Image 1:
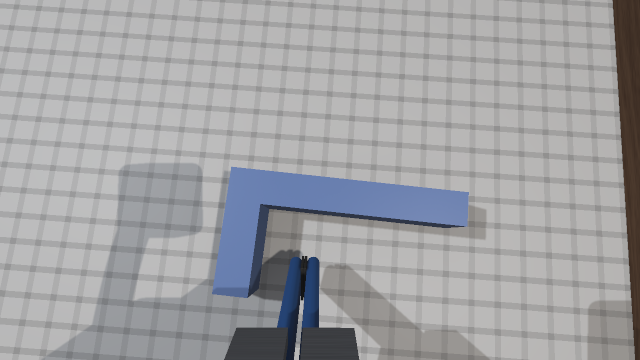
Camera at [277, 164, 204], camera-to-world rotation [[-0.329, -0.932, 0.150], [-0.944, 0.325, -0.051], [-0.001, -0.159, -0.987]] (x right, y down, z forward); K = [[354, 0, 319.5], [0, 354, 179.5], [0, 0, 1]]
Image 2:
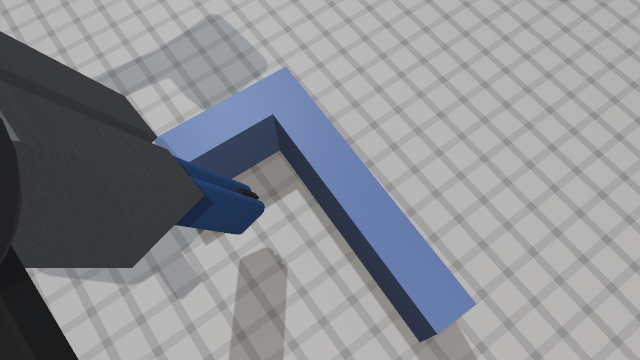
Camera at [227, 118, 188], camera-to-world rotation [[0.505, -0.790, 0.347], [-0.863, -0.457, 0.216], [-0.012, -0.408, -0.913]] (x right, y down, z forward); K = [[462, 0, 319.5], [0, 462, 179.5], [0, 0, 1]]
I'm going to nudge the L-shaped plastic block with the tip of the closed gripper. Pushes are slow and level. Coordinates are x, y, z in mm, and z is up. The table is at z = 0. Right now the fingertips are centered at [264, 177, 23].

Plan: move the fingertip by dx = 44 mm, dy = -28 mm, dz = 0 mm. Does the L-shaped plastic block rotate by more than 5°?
No
